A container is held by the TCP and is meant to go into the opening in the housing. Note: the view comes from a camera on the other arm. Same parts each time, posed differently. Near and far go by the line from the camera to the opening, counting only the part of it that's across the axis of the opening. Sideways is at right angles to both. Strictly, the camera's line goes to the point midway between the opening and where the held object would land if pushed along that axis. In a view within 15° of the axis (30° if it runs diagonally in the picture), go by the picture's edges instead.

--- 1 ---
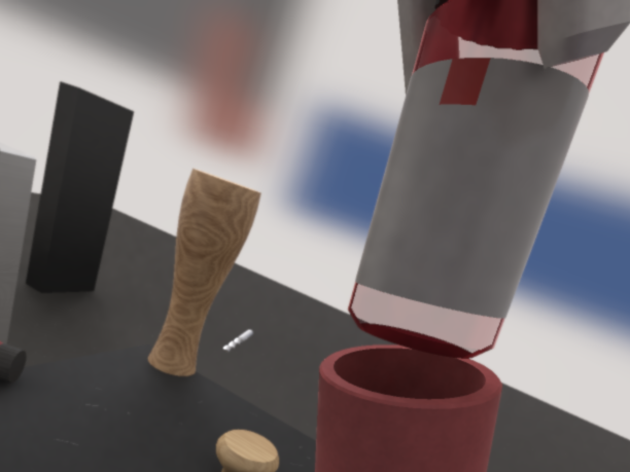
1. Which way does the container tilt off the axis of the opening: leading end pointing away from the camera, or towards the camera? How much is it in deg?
7° towards
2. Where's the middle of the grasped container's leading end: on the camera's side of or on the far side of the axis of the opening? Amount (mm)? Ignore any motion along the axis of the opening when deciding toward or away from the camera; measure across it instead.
2 mm to the camera's side
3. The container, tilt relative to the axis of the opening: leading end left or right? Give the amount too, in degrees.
11° left
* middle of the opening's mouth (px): (406, 369)
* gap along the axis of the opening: 6 mm

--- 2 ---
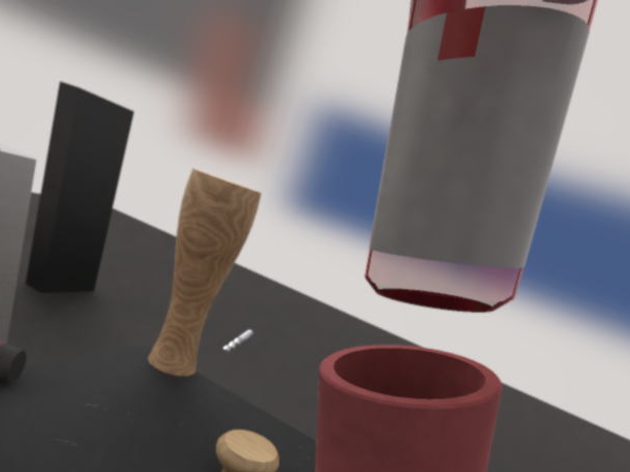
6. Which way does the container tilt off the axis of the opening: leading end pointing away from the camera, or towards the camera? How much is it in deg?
3° towards
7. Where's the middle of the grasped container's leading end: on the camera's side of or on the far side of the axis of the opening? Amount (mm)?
2 mm to the far side
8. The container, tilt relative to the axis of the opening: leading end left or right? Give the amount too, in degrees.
5° left
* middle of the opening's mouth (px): (406, 369)
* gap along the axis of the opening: 11 mm

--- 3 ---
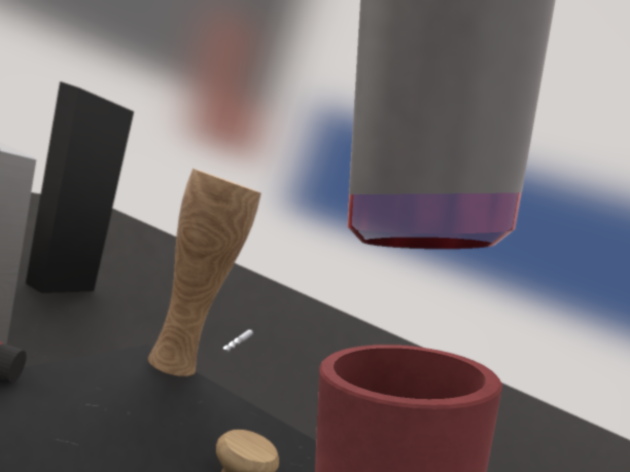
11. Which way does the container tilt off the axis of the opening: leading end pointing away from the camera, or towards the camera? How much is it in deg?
0°
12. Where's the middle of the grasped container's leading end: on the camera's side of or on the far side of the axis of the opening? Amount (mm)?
3 mm to the camera's side
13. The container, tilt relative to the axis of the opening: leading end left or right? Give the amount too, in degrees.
0°
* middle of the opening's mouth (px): (406, 369)
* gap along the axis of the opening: 20 mm

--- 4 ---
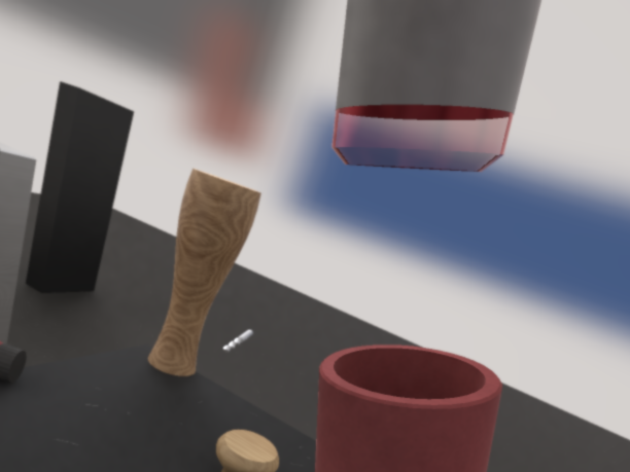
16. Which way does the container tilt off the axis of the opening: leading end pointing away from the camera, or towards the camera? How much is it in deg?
3° away
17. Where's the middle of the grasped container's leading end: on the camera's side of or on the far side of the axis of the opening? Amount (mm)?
3 mm to the camera's side
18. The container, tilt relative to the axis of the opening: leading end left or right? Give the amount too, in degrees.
4° left
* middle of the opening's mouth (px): (406, 369)
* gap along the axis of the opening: 29 mm

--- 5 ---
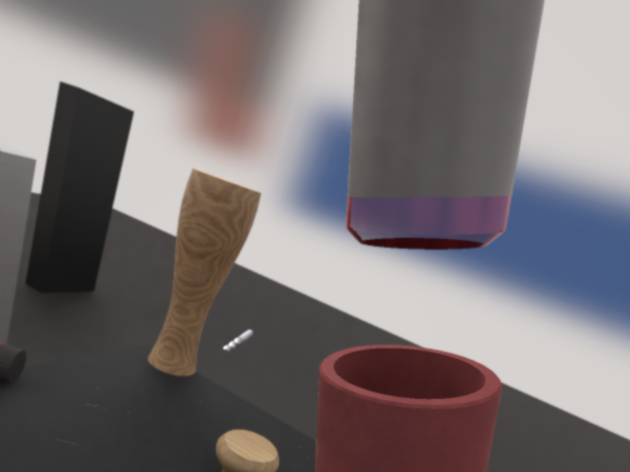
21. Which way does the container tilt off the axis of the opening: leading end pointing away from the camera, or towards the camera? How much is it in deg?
0°
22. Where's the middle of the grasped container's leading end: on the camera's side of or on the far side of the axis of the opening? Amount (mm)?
0 mm
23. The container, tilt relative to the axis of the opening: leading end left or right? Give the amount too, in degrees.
0°
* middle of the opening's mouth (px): (406, 369)
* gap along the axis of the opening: 19 mm

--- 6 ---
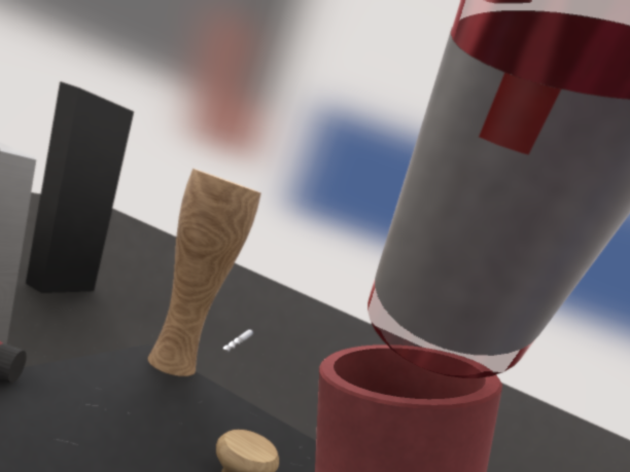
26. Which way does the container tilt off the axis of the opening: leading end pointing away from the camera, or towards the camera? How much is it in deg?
28° away
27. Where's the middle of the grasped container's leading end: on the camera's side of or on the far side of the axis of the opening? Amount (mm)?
5 mm to the camera's side
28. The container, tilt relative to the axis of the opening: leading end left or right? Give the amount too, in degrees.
13° left
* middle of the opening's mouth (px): (406, 369)
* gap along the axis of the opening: 9 mm
